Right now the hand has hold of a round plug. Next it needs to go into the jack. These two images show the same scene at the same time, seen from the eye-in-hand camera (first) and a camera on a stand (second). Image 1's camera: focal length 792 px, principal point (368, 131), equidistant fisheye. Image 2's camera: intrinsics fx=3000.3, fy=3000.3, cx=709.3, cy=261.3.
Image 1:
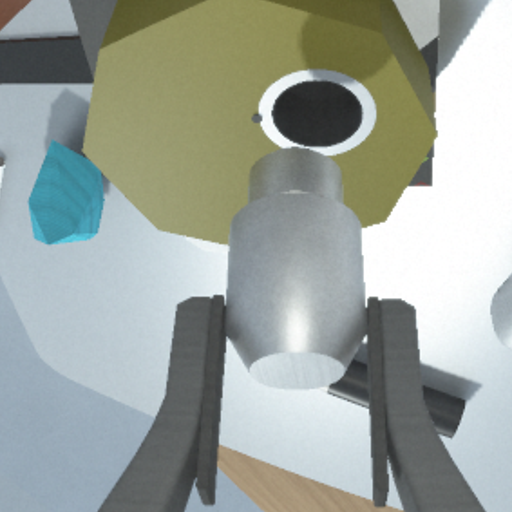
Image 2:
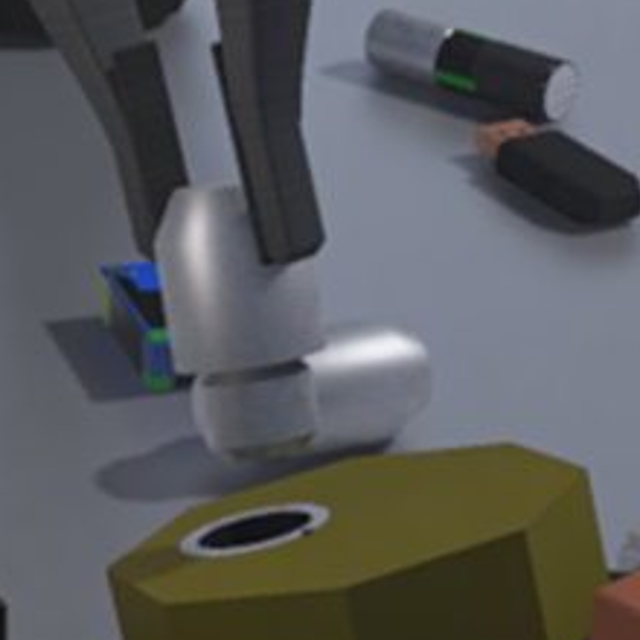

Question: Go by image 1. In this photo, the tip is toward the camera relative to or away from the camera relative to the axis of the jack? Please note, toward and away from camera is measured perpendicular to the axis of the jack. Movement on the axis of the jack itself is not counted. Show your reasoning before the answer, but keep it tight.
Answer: Image 1: tip at (295, 167), jack at (317, 115)
Image 2: tip at (267, 452), jack at (254, 529)
Let g be the gap along the axis, d the offset away from image 1's camera, and s the offset to the right in image 1
s ≈ -3.8 mm
In image 1 it looks 9.5 mm out along the axis: 0.67 g + 0.74 d + 0.01 s = 9.5
In image 2 it looks 10.6 mm out along the axis: 0.97 g + 0.14 d + 0.21 s = 10.6
Solving: g = 11.4 mm, d = 2.6 mm
Final answer: Away
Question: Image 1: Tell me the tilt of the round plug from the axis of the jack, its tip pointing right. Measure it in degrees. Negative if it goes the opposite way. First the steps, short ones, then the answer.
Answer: Tip at (295, 167)
30 mm back along its center line: (296, 316)
If it were straight, that would be at (290, 307)
The difference has a component of 5.8 px right
At about 6.41 px/mm, that's 5.8 / 6.41 = 0.9 mm
Its back end leans asin(0.9 / 30) = 2° that way, so its tip points left
Final answer: -2
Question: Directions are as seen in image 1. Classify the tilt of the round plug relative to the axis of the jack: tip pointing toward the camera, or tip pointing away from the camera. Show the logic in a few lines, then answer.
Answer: Tip at (295, 167)
30 mm back along its center line: (296, 316)
If it were straight, that would be at (290, 307)
The difference has a component of 9.3 px away from the camera
At about 3.49 px/mm, that's 9.3 / 3.49 = 2.7 mm
Its back end leans asin(2.7 / 30) = 5° that way, so its tip points toward the camera
Final answer: Toward
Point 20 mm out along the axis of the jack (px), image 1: (316, 194)
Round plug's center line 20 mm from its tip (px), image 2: (245, 317)
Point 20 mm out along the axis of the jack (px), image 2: (225, 400)
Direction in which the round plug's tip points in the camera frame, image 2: [0.14, 0.98, 0.11]
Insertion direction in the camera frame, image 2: [0.18, 0.96, 0.20]
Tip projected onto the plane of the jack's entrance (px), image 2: (283, 526)
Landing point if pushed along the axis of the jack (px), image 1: (297, 124)
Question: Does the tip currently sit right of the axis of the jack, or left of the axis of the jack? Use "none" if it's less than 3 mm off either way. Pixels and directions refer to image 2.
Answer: Right
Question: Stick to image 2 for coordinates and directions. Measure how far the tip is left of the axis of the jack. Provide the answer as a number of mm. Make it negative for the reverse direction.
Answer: -4.2
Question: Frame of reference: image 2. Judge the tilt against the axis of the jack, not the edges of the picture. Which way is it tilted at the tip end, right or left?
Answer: left
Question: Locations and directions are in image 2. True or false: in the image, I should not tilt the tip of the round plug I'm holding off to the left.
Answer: True
